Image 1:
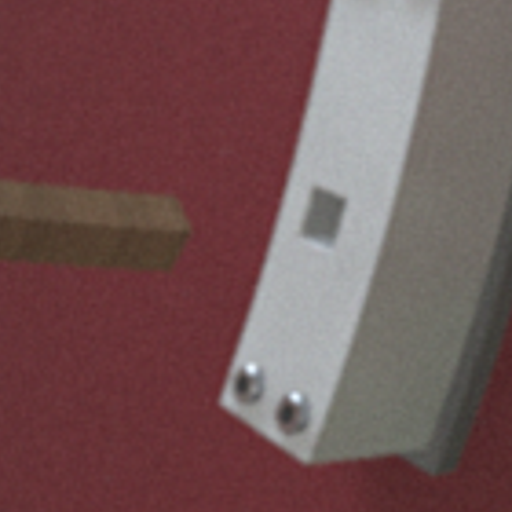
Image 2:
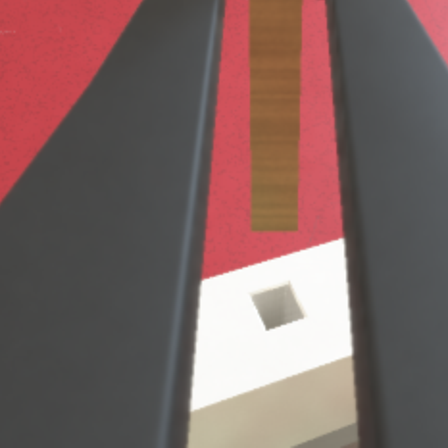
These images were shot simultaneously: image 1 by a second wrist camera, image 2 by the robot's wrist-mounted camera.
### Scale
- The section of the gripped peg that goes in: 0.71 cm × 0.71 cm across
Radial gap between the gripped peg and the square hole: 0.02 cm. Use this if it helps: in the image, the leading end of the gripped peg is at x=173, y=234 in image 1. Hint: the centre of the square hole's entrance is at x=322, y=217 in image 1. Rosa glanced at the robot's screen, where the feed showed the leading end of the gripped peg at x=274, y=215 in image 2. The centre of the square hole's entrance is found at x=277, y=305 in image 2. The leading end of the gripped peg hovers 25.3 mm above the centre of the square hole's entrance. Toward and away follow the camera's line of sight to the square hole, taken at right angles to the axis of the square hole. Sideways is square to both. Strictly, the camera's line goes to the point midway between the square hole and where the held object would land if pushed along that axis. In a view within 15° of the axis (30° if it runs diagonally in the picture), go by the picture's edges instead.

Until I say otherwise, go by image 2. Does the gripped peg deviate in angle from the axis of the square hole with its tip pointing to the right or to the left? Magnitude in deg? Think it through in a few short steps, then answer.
Tip at x=274, y=215
30 mm back along its center line: x=275, y=58
If it were straight, that would be at x=296, y=73
The difference has a component of 23.7 px to the left
At about 7.13 px/mm, that's 23.7 / 7.13 = 3.3 mm
Its tail end leans asin(3.3 / 30) = 6° that way, so its tip points to the right
Answer: 6° right

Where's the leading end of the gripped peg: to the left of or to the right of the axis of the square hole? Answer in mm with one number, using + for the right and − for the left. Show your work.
Tip at x=274, y=215, square hole at x=277, y=305
Gap along the axis ≈ 25.3 mm
Pushed straight in, it lands at x=259, y=311
Its miss has a component of 16.7 px to the left
Scale that way ≈ 5.77 px/mm
Offset = 16.7 / 5.77 = 2.9 mm
Answer: -2.9

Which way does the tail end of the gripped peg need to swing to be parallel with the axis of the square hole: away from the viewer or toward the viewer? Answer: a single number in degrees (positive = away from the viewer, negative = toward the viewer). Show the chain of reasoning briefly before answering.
If it were straight, the gripped peg would be seen about 40° from end-on
It's seen about 46° from end-on
Its tail end leans 46 - 40 = 6° away from the viewer, so its tip points toward the viewer
Answer: -6

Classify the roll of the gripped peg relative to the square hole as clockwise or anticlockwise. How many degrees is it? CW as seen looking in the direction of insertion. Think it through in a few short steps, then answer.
Across its tip, its midline runs from x=251, y=215 to x=297, y=215
Matched to the square hole, that would run from x=253, y=222 to x=295, y=209
So it's rolled about 24° clockwise
Answer: 24° clockwise

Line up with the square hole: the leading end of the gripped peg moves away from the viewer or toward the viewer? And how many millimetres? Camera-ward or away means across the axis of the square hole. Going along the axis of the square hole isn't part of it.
1.9 mm away

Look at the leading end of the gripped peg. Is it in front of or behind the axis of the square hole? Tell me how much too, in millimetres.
1.9 mm in front
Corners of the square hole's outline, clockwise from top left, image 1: x=313, y=186, x=345, y=199, x=331, y=250, x=299, y=235
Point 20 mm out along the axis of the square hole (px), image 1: x=212, y=211
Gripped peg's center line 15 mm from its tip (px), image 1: x=68, y=226
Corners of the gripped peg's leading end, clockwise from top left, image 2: x=252, y=199, x=296, y=200, x=297, y=232, x=251, y=232
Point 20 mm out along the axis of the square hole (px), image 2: x=290, y=231
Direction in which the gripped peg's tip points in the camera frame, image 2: [-0.01, 0.86, 0.51]
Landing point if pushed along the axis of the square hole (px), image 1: x=315, y=241

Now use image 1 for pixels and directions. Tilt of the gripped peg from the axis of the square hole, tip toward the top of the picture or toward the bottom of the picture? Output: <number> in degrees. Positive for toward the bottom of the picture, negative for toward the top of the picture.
-1

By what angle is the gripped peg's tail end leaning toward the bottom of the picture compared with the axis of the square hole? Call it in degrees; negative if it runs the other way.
1
